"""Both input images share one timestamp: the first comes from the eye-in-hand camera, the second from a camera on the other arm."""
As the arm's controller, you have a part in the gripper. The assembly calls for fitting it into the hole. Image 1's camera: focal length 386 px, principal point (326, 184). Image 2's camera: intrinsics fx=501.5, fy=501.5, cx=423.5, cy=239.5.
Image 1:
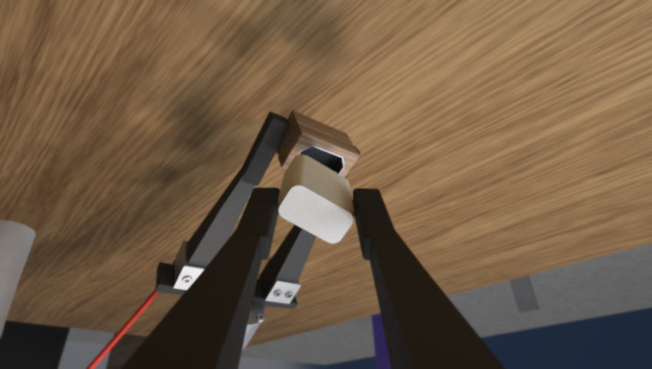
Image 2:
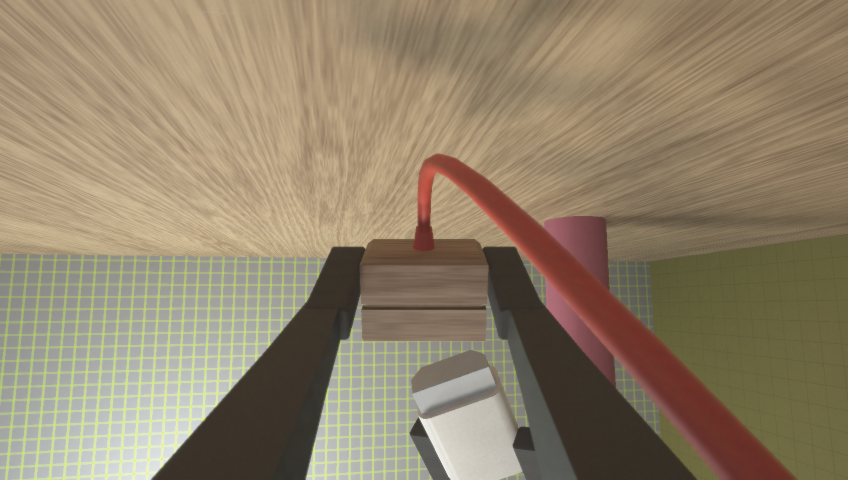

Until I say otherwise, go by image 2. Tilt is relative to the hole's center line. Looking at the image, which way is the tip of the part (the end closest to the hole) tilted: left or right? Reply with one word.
left
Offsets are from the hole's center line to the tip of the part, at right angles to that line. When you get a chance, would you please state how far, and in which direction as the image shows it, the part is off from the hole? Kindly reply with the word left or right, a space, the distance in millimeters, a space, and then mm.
right 7.2 mm
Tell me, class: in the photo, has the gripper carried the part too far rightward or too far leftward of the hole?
It has carried it too far rightward.
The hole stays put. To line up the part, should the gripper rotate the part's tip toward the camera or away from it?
Rotate the tip 8° away from the camera.
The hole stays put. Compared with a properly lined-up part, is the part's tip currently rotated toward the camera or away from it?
The tip is rotated 8° toward the camera.
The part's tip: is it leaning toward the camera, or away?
toward
